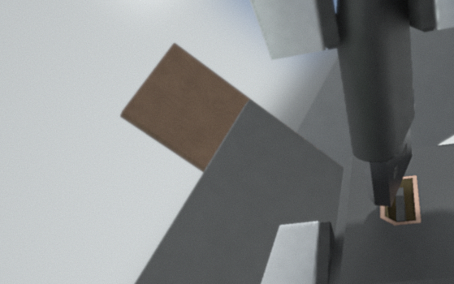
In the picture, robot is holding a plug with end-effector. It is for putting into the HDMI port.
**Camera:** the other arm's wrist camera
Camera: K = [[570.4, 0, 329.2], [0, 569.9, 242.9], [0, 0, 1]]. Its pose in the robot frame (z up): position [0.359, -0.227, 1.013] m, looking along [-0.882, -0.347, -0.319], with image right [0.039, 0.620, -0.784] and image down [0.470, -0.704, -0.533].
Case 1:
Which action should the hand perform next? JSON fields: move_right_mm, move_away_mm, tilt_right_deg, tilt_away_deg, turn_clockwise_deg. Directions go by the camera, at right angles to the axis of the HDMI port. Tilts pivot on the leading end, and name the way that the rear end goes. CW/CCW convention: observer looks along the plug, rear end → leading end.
{"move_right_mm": 1.3, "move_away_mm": 0.5, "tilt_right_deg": -1, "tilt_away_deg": 8, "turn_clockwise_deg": -16}
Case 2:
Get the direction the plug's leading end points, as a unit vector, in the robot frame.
[-0.24, -0.65, -0.72]
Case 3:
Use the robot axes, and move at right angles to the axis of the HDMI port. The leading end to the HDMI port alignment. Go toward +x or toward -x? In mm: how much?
-x, 0.4 mm
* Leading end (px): x=389, y=180
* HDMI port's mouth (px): x=399, y=199
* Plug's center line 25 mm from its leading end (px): x=374, y=36
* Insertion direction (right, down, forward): [0.17, 0.82, 0.55]
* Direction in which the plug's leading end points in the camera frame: [0.15, 0.73, 0.67]
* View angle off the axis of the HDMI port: 59.8°
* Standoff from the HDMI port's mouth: 4.2 mm
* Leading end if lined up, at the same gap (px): x=396, y=178
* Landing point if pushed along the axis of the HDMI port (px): x=391, y=202
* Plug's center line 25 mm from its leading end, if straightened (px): x=369, y=28
